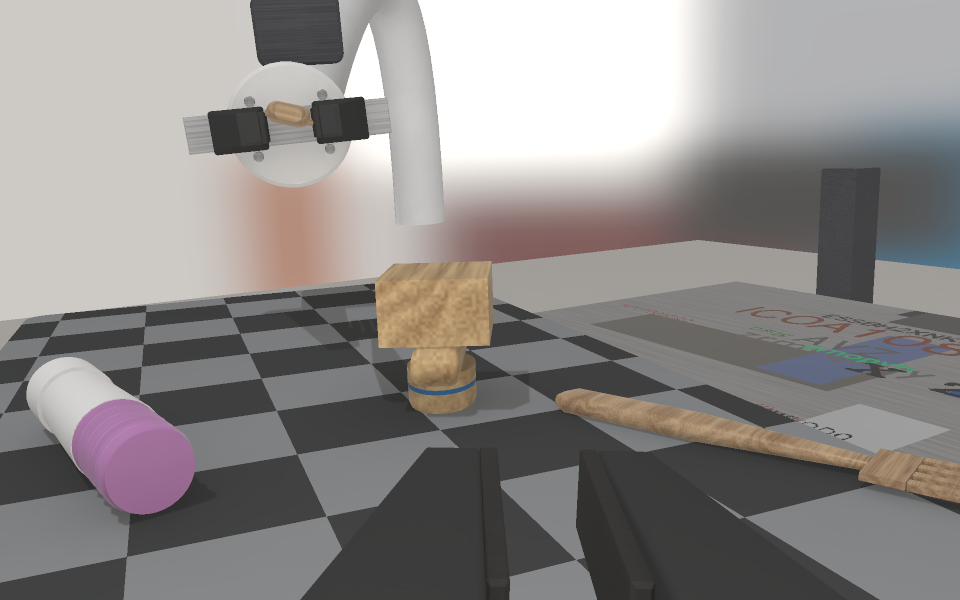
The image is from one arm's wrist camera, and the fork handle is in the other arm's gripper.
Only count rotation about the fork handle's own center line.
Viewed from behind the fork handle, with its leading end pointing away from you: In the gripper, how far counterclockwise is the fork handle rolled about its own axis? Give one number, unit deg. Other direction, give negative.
+18
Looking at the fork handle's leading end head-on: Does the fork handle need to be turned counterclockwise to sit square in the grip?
Yes
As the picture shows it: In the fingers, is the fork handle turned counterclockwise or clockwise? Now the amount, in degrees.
Clockwise, 18 degrees
